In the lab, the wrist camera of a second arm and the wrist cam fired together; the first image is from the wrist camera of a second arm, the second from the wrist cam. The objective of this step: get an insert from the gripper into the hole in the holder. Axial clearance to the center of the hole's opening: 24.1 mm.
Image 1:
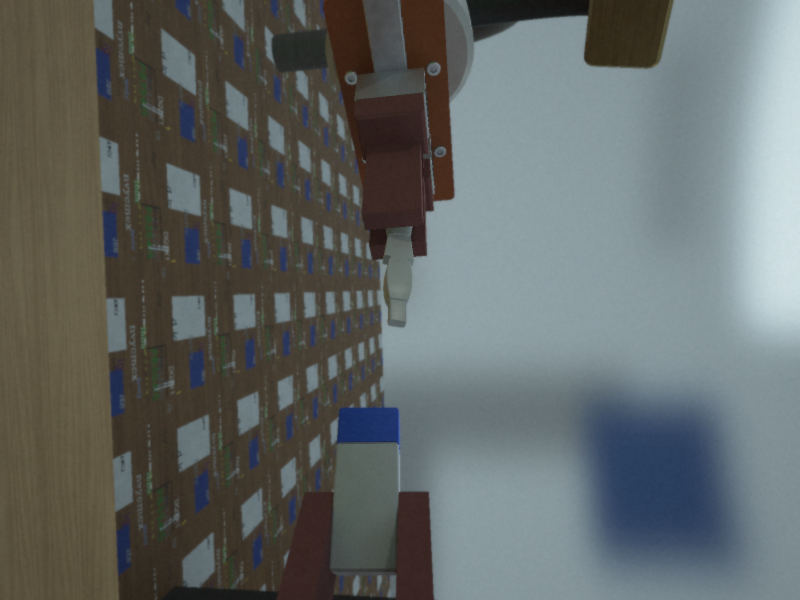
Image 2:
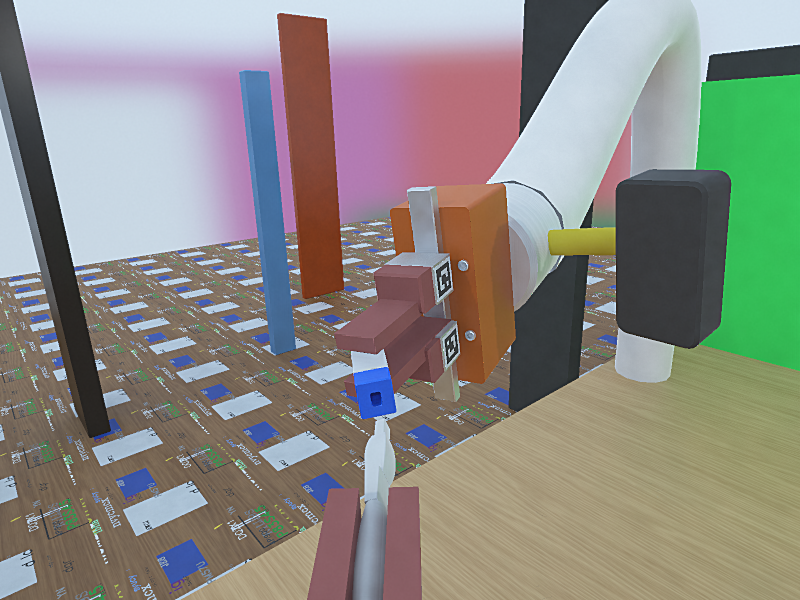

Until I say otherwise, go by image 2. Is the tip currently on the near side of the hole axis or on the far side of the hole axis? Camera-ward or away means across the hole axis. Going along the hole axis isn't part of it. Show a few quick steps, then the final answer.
Image 2: tip at (382,426), hole at (376,399)
Image 1: tip at (397,323), hole at (370,415)
Let g be the gap along the axis, d the offset away from image 2's camera, and s the offset to the right in image 2
s ≈ 0.5 mm
In image 2 it looks 7.5 mm out along the axis: 0.52 g + 0.85 d = 7.5
In image 1 it looks 23.2 mm out along the axis: 0.95 g - 0.03 d + 0.32 s = 23.2
Solving: g = 24.1 mm, d = -5.9 mm
Answer: near side
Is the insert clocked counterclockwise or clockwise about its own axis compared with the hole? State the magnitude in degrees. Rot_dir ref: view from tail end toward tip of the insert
14° counterclockwise
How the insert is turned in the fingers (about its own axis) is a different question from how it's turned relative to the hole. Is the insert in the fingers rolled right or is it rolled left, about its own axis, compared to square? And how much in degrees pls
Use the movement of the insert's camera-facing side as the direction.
19° left
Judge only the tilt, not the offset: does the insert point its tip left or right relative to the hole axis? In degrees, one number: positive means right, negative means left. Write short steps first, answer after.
Tip at (382,426)
50 mm back along its center line: (370,583)
If it were straight, that would be at (411,577)
The difference has a component of 41.6 px left
At about 5.35 px/mm, that's 41.6 / 5.35 = 7.8 mm
Its tail end leans asin(7.8 / 50) = 9° that way, so its tip points right
Answer: +9
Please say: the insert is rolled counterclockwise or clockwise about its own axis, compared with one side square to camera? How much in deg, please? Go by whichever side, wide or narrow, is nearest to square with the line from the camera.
26° counterclockwise
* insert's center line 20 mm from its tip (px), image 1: (398,267)
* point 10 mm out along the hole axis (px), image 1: (371,375)
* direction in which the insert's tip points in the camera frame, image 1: [0.00, 0.77, -0.64]
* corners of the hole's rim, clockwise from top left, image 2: (369,393), (380,391), (382,405), (372,407)
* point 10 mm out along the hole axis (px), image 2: (379,416)
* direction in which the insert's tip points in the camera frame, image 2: [0.01, -0.37, 0.93]
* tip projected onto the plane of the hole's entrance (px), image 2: (374,382)
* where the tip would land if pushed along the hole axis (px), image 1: (396,414)
